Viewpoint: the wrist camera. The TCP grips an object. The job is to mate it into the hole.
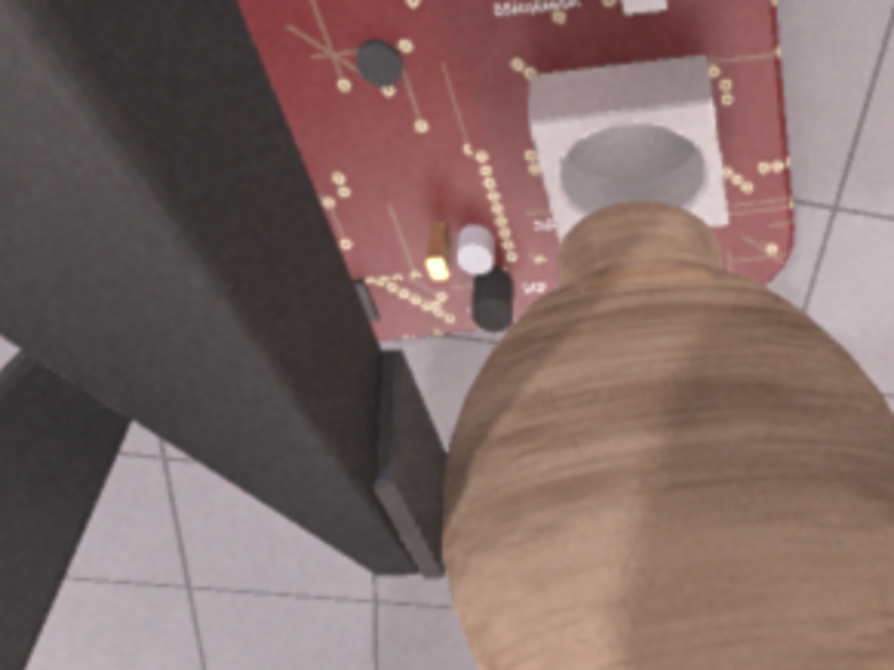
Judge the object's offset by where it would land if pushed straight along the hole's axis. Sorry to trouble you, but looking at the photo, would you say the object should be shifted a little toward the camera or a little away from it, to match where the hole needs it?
away
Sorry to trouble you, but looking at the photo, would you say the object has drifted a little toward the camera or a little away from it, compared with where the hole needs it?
toward
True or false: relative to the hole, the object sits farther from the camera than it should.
False
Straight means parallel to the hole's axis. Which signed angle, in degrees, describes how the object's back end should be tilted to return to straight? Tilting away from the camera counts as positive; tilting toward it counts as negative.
+2°
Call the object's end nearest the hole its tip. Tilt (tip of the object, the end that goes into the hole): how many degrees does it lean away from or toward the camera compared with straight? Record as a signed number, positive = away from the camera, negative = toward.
2°
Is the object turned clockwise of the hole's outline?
Yes.
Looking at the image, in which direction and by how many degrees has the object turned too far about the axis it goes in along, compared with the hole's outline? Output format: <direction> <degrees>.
clockwise 5
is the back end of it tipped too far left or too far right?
right
